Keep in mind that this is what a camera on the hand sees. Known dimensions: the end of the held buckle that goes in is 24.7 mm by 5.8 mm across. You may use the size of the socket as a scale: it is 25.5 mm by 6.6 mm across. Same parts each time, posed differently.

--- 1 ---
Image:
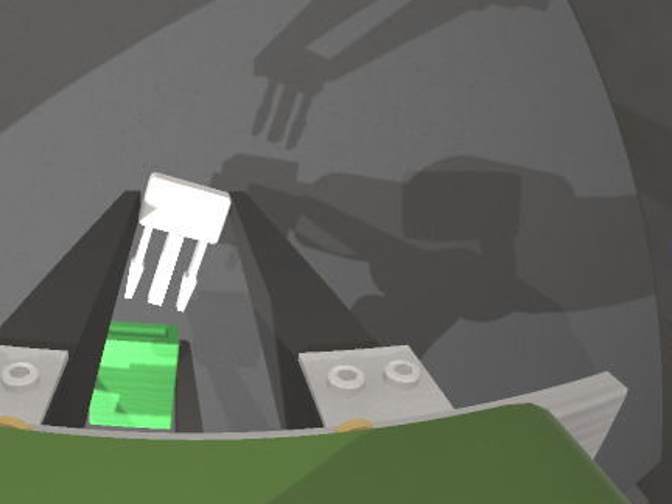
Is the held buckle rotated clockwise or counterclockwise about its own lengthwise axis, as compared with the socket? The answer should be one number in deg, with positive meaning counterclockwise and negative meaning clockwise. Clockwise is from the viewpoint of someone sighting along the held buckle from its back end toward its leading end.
0

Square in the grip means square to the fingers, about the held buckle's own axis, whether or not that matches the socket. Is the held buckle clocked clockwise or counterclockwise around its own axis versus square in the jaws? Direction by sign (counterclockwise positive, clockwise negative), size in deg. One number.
3
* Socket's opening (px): (134, 331)
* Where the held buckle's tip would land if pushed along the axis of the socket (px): (152, 329)
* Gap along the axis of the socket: 12.6 mm

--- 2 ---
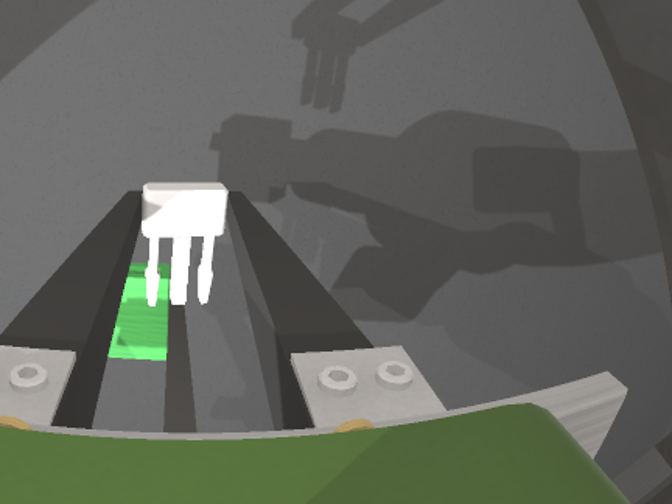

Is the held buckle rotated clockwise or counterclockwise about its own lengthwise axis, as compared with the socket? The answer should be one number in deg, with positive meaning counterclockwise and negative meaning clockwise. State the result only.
12

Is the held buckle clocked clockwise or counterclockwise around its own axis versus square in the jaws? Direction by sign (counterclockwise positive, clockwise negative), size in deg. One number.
12
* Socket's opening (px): (131, 269)
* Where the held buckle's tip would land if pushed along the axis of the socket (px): (177, 302)
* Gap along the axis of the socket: 0.6 mm

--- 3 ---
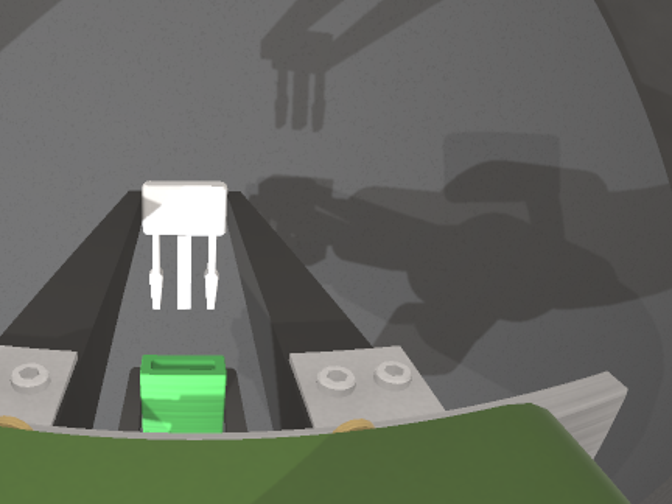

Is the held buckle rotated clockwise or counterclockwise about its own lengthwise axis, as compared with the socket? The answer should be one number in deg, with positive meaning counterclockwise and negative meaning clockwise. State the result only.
0

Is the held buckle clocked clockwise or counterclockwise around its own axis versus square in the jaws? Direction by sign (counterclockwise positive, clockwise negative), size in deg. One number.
0
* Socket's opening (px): (183, 365)
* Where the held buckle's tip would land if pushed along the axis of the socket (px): (183, 365)
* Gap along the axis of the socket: 27.1 mm

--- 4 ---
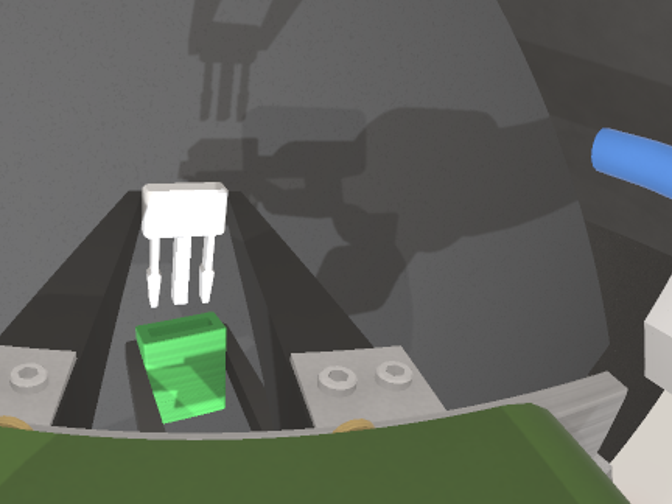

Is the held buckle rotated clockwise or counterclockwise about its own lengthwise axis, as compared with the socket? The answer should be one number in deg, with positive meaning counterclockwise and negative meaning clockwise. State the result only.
-6

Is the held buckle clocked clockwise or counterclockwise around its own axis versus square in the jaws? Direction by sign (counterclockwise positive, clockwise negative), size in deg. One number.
13
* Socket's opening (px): (180, 327)
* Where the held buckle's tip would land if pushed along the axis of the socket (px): (180, 327)
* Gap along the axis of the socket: 12.3 mm
